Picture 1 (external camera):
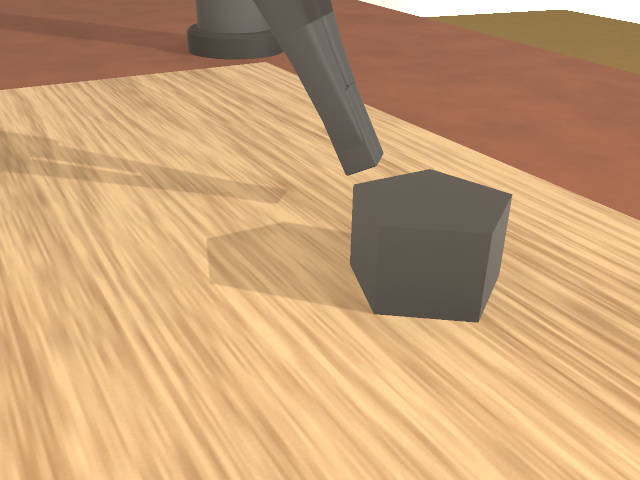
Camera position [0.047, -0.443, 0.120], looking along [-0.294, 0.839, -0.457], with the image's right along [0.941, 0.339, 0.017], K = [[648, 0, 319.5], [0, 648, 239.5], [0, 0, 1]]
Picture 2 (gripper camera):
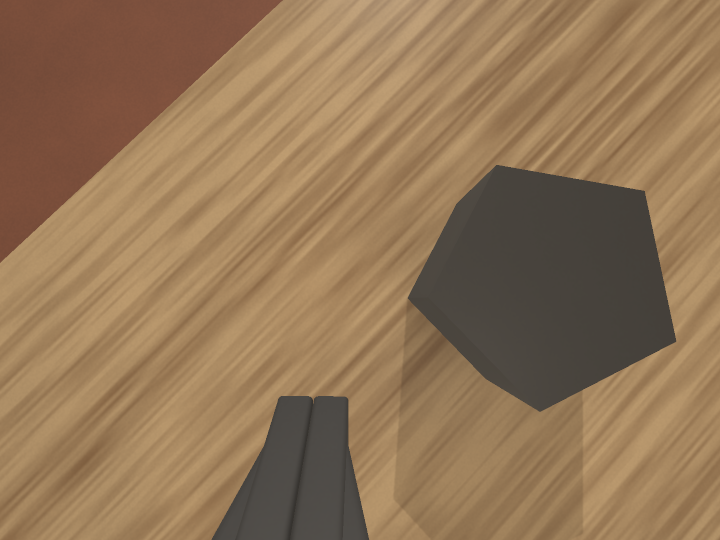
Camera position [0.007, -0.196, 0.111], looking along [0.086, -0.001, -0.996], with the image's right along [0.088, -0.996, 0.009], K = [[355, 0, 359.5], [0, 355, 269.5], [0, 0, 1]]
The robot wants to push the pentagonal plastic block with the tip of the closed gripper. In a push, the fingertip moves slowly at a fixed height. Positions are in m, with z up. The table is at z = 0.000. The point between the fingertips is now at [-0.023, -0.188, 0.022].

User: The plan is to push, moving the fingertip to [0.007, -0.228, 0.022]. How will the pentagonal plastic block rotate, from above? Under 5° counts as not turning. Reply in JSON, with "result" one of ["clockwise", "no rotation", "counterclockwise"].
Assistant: {"result": "no rotation"}

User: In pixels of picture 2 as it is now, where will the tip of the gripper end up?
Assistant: [484, 313]

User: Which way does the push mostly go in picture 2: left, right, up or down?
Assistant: right

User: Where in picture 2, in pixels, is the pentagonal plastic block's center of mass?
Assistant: [523, 282]

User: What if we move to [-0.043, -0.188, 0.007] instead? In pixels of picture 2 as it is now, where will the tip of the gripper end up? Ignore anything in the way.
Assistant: [313, 475]

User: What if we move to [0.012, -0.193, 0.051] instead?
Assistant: [340, 268]
